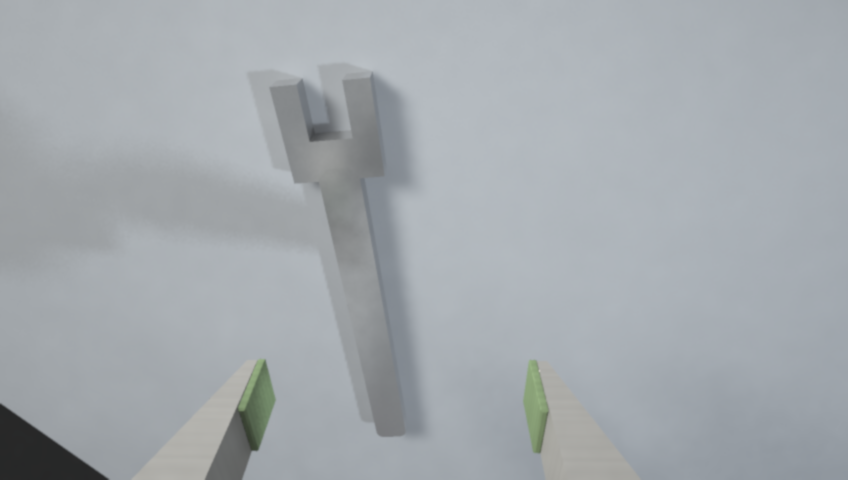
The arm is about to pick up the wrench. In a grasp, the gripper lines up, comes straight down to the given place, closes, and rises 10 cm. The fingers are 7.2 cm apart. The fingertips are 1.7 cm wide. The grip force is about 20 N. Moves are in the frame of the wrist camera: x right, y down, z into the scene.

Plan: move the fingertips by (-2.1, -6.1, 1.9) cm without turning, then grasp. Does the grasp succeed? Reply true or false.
false
